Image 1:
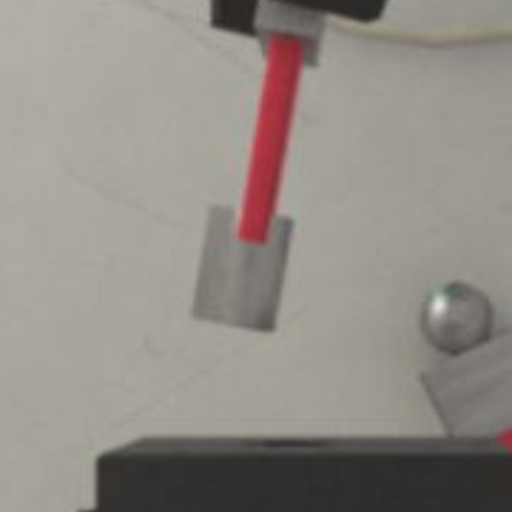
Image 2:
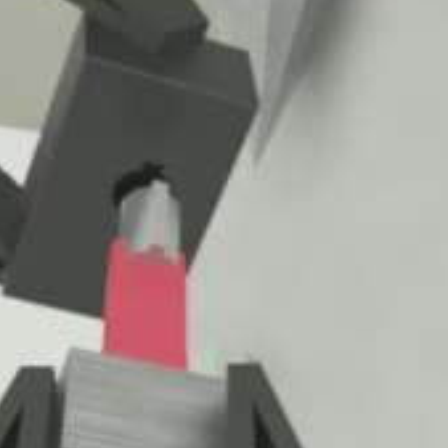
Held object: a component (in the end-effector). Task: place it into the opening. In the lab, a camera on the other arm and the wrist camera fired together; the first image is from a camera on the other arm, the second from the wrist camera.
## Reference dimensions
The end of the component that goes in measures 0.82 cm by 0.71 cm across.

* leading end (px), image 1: (238, 326)
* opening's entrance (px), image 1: (296, 443)
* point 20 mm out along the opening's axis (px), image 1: (295, 239)
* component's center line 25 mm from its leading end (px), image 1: (283, 72)
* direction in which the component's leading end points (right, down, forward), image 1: [-0.18, 0.98, 0.03]
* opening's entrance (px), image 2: (143, 197)
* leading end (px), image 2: (149, 208)
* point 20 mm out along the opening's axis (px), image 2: (148, 287)
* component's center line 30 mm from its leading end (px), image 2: (142, 399)
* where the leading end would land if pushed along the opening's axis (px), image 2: (146, 160)
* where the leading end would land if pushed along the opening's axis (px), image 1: (239, 444)
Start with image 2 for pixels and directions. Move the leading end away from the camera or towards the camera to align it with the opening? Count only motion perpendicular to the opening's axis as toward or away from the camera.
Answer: away
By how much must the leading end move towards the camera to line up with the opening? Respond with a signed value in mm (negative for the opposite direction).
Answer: -5.6
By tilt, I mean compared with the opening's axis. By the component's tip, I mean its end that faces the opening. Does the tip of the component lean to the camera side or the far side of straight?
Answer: It leans to the camera side, by 9°.
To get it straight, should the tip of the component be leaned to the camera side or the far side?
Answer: Lean it 9° to the far side.
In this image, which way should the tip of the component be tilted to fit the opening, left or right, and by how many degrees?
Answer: Left, 4 degrees
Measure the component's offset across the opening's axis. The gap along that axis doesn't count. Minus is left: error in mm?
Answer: 0.8 mm
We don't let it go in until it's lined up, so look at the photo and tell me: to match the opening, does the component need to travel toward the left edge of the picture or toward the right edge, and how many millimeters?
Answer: Toward the left edge, 0.8 mm
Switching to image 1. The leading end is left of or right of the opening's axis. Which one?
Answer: left
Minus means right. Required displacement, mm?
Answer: -5.6 mm
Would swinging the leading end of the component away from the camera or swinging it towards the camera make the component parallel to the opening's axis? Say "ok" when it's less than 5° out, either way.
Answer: ok
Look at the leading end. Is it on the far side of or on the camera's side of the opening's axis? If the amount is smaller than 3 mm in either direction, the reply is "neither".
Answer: neither
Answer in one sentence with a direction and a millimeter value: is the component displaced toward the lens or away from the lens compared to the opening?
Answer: It is displaced 0.9 mm toward the lens.
